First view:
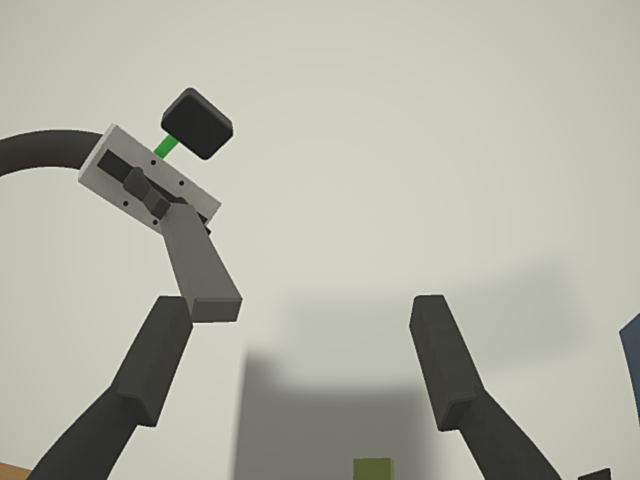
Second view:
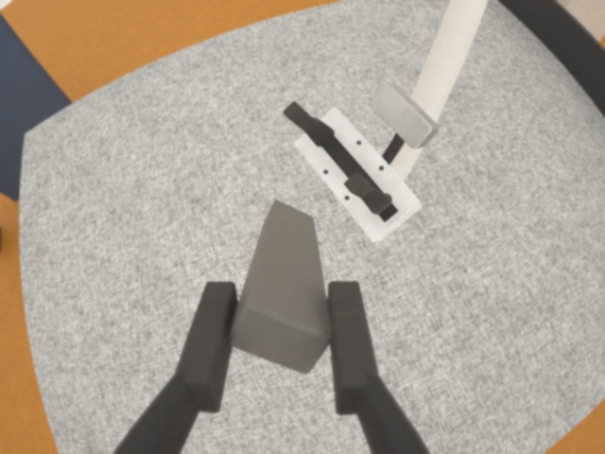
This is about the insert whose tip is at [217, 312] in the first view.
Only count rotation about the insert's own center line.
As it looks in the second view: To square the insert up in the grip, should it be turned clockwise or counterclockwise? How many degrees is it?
Counterclockwise, 27°

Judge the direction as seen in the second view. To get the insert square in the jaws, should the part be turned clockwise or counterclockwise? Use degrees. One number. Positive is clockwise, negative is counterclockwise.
-27

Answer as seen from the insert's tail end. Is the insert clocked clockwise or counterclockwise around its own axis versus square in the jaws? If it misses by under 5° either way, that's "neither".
Clockwise

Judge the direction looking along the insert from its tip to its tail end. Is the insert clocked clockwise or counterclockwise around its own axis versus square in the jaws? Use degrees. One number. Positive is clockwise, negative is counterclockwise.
-27

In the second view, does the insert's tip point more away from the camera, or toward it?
Away
